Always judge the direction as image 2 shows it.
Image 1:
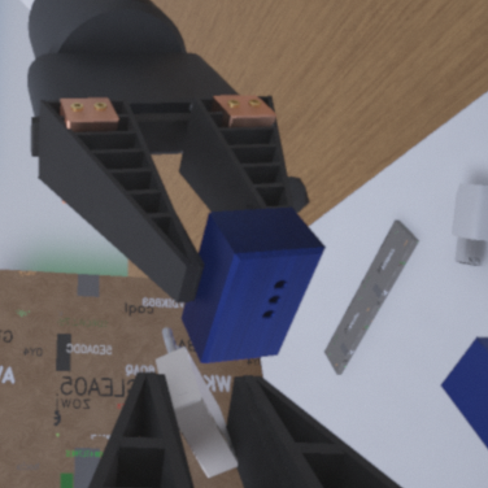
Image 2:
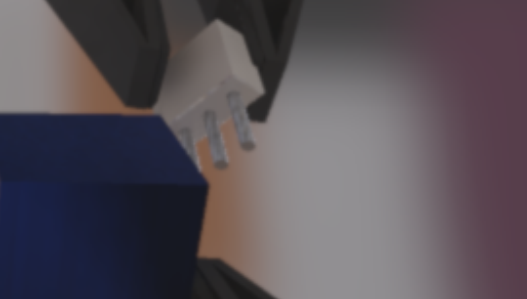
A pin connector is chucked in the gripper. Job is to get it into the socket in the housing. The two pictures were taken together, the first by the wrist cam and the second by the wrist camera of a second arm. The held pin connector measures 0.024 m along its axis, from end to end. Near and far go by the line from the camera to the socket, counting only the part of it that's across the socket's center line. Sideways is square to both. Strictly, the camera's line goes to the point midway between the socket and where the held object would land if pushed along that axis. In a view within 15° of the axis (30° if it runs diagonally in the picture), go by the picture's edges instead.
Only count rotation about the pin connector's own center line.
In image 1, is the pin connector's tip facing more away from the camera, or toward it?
Away

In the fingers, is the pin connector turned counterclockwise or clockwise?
Clockwise

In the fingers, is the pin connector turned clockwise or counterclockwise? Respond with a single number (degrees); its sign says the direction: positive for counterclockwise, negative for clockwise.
-31
